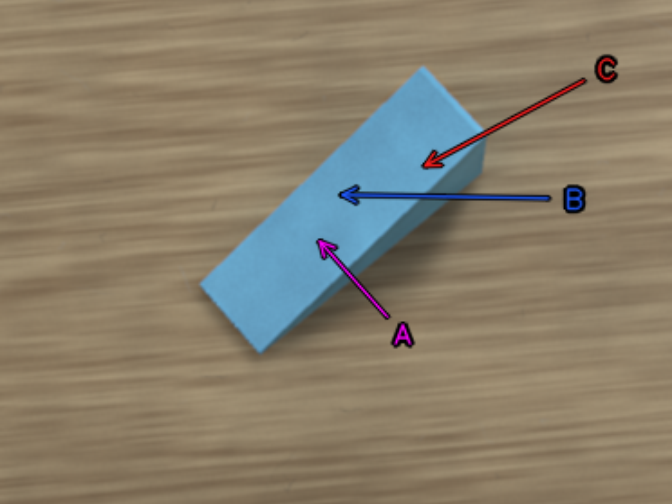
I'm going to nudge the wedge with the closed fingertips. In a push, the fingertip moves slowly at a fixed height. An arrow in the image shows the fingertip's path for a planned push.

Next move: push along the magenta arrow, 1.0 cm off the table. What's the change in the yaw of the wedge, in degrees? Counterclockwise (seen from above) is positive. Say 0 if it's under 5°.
-27
